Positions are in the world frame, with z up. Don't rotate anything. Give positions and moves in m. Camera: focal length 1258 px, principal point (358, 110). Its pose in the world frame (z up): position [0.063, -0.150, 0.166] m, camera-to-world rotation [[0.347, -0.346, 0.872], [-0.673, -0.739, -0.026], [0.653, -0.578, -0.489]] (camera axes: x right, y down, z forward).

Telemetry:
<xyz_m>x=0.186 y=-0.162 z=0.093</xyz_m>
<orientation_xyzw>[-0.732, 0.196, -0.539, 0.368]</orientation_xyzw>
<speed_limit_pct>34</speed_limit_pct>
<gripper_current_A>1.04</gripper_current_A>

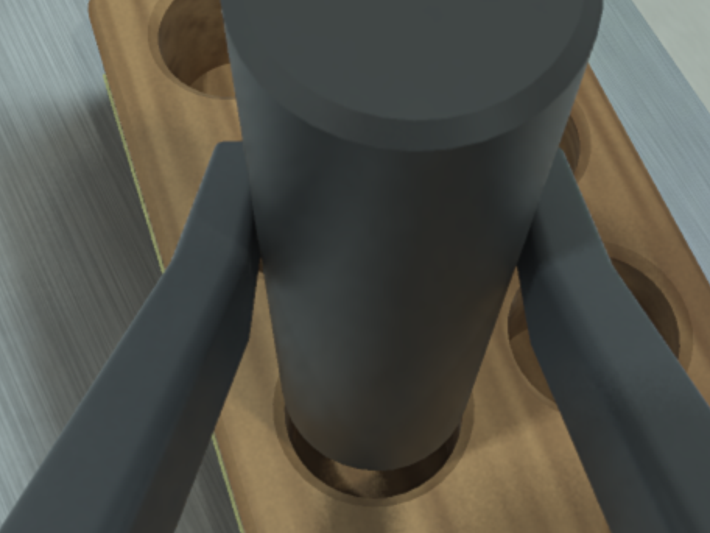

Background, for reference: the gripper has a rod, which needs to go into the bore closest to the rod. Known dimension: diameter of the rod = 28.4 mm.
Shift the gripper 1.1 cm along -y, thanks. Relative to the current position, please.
x=0.000 y=-0.011 z=0.000
